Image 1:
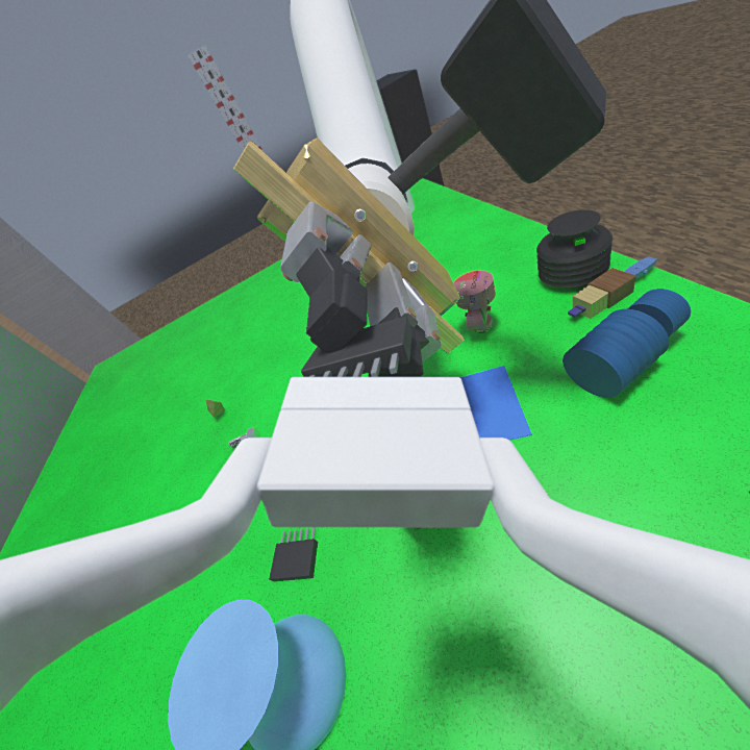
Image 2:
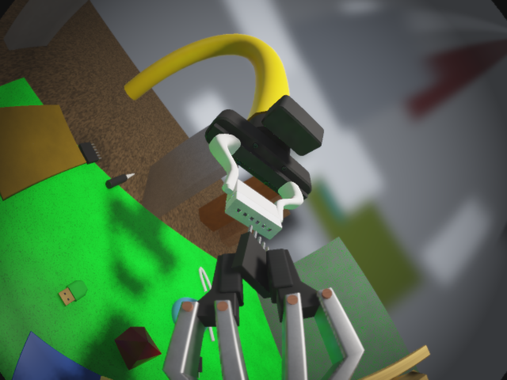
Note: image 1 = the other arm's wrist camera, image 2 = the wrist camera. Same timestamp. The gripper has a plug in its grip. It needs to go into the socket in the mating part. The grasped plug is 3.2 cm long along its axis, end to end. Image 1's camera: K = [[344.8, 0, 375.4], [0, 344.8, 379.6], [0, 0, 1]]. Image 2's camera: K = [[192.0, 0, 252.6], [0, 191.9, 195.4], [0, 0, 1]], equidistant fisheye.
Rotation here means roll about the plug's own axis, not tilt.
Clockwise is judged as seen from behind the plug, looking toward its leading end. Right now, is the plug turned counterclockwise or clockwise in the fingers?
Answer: Counterclockwise
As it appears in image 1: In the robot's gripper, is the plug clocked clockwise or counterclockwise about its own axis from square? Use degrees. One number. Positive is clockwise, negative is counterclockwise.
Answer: +28
